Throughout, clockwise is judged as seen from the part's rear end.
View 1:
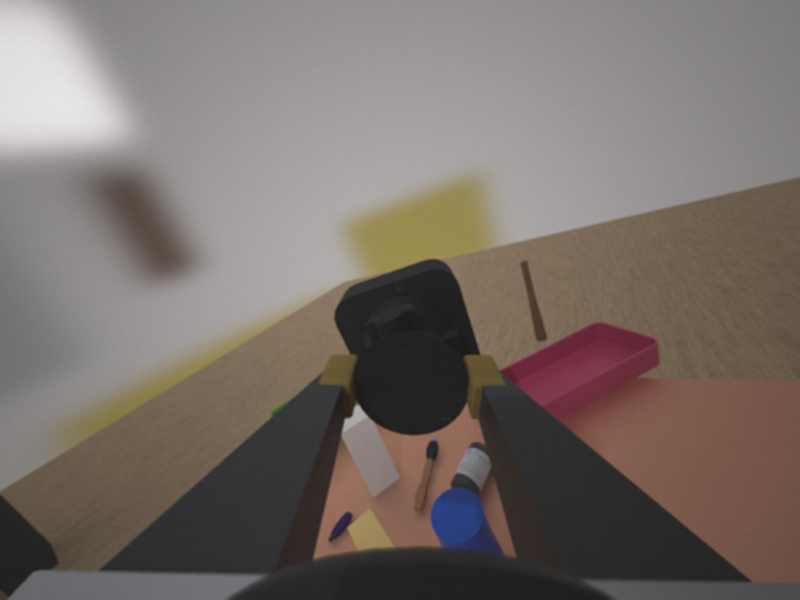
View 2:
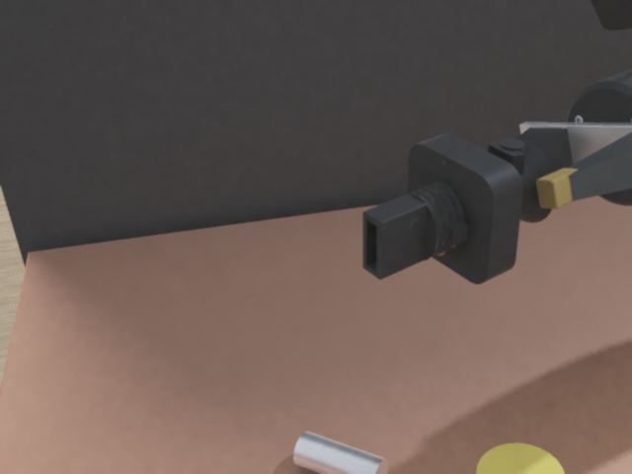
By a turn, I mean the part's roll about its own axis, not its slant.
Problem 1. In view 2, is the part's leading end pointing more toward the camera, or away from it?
toward

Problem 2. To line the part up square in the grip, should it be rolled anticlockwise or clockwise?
clockwise

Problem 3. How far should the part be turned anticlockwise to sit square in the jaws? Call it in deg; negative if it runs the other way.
-20

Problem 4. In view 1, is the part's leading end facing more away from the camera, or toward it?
away
